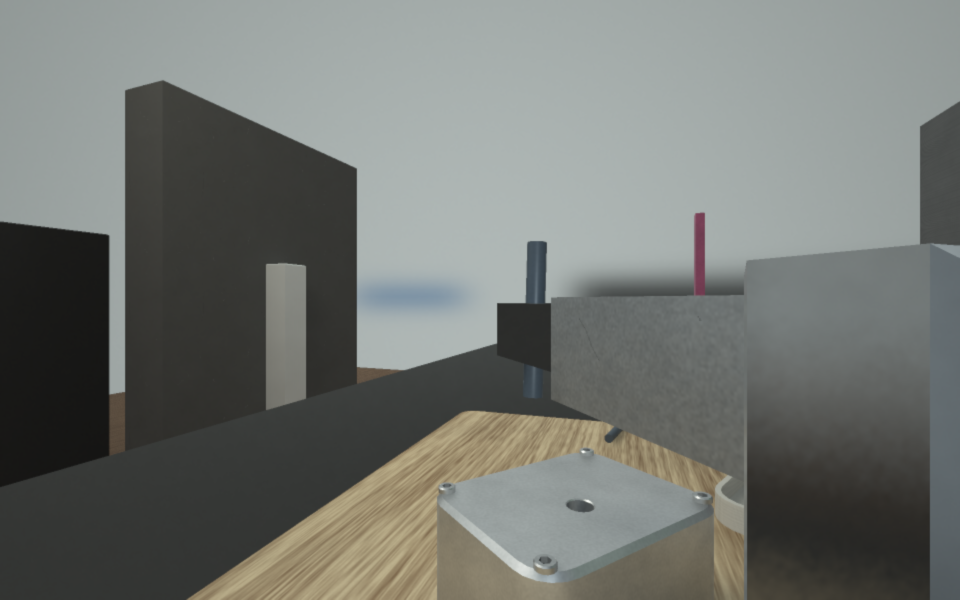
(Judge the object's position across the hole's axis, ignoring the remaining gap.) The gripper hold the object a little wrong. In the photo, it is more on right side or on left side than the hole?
Left side
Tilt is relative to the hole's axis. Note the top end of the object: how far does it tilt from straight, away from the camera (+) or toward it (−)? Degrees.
3°
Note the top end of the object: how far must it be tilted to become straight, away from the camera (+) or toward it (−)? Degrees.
-3°
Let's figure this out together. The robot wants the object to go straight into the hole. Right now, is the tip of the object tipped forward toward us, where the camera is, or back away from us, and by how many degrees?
Forward toward us, 3 degrees.
